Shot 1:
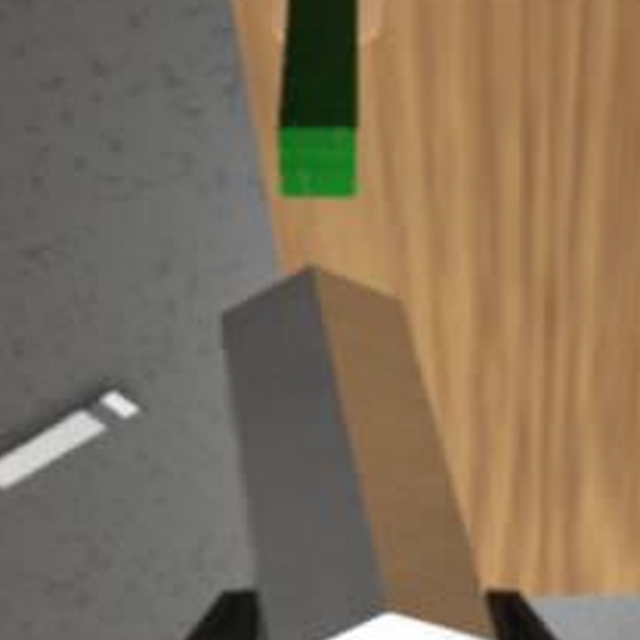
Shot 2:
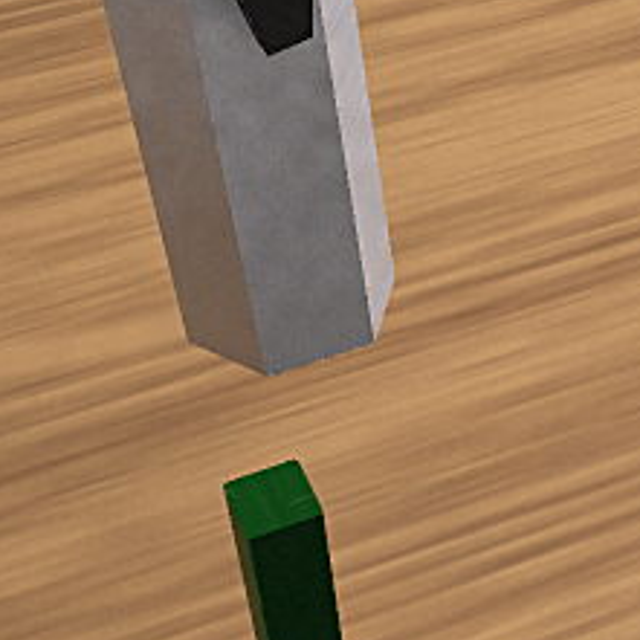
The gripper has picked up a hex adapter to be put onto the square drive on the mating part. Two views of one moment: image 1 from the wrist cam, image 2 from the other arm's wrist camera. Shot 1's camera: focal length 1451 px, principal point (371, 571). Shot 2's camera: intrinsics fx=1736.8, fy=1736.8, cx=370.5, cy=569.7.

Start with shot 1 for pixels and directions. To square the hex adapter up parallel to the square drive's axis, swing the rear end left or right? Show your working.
Leading end at (311, 346)
30 mm back along its center line: (351, 543)
If it were straight, that would be at (303, 545)
The difference has a component of 48.7 px right
At about 10.19 px/mm, that's 48.7 / 10.19 = 4.8 mm
Its rear end leans asin(4.8 / 30) = 9° that way, so its leading end points left
=> Left
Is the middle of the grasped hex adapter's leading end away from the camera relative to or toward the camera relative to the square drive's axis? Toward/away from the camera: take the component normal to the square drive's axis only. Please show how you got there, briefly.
Shot 1: leading end at (311, 346), square drive at (317, 163)
Shot 2: leading end at (292, 312), square drive at (272, 498)
Let g be the gap along the axis, d the offset away from shot 1's camera, and s the offset to the right in shot 1
s ≈ 0.2 mm
In shot 1 it looks 19.7 mm out along the axis: 0.55 g + 0.84 d = 19.7
In shot 2 it looks 5.6 mm across the axis (right is positive): 0.99 d - 0.14 s = 5.6
Solving: g = 27.1 mm, d = 5.7 mm
=> Away
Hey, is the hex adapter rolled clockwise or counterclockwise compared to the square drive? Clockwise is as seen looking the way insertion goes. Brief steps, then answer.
Across its leading end, its midline runs from (225, 314) to (391, 376)
Matched to the square drive, that would run from (214, 356) to (406, 336)
So it's rolled about 32° clockwise
=> Clockwise
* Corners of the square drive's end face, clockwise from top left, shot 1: (276, 128), (356, 128), (357, 197), (280, 197)
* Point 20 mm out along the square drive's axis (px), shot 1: (313, 265)
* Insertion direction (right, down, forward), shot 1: [0.00, -0.75, 0.66]
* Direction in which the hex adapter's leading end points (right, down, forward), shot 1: [-0.16, -0.74, 0.65]
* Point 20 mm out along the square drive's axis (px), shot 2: (250, 376)
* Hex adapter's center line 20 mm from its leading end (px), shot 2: (259, 142)
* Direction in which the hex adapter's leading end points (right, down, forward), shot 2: [0.13, 0.73, 0.67]
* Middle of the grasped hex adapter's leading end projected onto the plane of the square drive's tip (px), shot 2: (318, 483)
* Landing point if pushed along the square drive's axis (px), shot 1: (317, 203)
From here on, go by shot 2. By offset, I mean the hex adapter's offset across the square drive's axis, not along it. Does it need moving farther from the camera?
No.
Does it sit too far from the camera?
Yes.
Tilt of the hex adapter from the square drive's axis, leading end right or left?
Right
